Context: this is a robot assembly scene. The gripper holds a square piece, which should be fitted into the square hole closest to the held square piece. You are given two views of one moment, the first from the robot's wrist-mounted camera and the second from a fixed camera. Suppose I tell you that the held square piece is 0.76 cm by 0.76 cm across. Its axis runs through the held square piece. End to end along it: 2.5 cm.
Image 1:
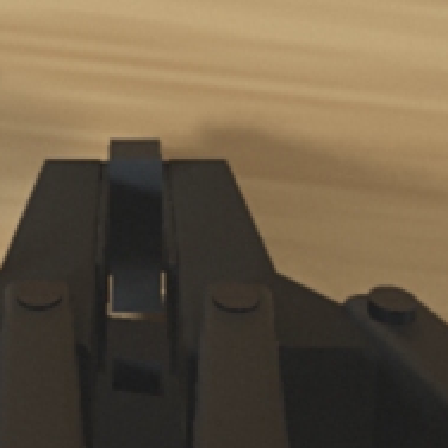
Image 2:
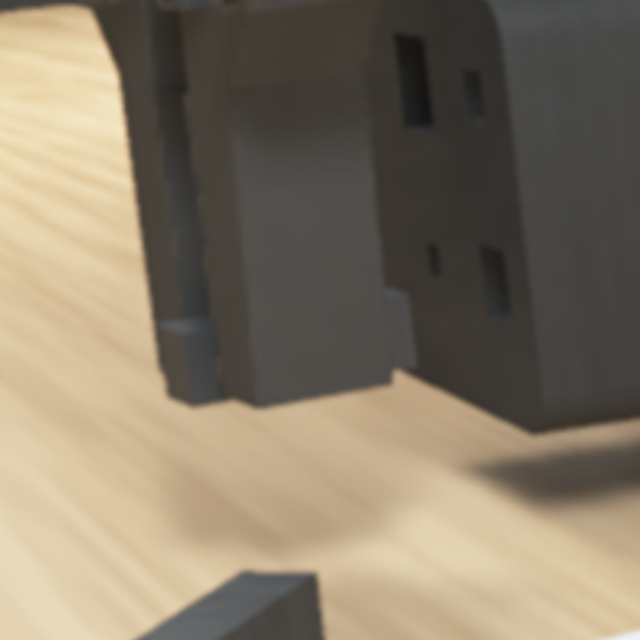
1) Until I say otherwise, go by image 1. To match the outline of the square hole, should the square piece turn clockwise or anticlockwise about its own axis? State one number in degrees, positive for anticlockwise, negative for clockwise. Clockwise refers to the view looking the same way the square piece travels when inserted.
+0.3

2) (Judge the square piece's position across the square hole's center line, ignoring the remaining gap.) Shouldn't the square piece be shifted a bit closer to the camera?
Yes

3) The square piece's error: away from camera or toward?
Away from the camera.

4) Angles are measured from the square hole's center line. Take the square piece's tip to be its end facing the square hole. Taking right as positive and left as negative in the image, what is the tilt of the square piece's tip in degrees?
7.3°

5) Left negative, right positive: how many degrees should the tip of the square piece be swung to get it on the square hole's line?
-7.3°
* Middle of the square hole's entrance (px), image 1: (138, 376)
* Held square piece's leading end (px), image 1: (136, 298)
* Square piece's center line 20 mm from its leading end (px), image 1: (135, 177)
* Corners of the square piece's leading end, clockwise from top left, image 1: (112, 284), (160, 285), (162, 313), (111, 312)
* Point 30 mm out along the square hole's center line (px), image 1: (162, 197)
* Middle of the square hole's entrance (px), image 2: (495, 284)
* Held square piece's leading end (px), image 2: (396, 326)
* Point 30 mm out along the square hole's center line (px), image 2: (217, 324)
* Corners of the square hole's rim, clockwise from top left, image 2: (478, 242), (503, 251), (512, 326), (487, 316)
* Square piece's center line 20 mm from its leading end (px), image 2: (216, 358)
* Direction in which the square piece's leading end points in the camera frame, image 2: [0.95, -0.11, 0.30]
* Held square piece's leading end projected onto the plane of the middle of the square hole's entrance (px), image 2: (503, 310)
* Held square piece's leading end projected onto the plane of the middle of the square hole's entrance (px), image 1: (128, 364)

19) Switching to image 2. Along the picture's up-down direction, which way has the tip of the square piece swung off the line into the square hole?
Upward

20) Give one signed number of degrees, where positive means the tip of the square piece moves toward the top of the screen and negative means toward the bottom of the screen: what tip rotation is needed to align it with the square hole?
-1.7
